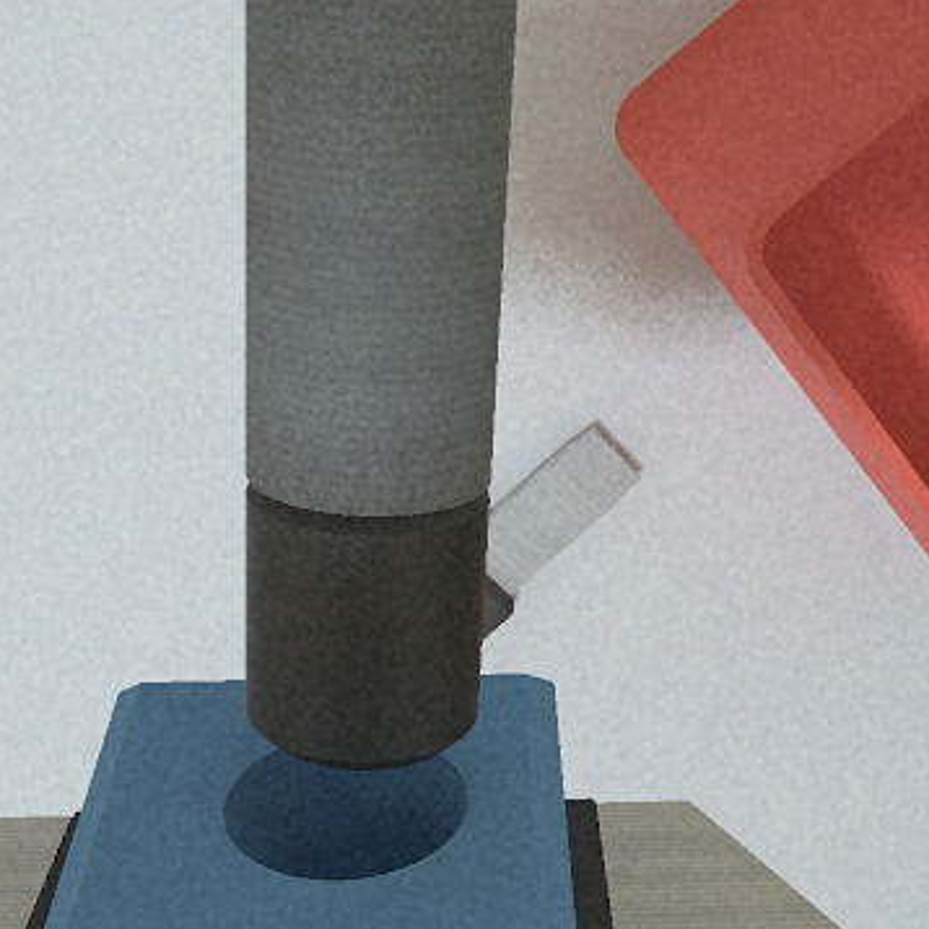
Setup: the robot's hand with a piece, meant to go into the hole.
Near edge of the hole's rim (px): (350, 880)
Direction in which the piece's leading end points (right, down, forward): [-0.05, 0.93, 0.37]

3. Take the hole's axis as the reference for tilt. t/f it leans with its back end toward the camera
false

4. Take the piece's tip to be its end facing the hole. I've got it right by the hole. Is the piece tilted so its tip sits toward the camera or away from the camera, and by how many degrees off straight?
Tip toward the camera, 6.4°
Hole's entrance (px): (346, 802)
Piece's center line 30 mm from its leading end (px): (378, 136)
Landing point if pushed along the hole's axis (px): (365, 774)

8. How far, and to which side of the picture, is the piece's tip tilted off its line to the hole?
4.8° to the left

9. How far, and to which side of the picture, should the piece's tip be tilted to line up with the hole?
4.8° to the right
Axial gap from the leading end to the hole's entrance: 3.2 mm

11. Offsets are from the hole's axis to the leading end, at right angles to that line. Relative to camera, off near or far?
Far
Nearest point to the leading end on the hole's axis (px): (342, 751)
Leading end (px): (362, 724)
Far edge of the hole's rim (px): (342, 733)
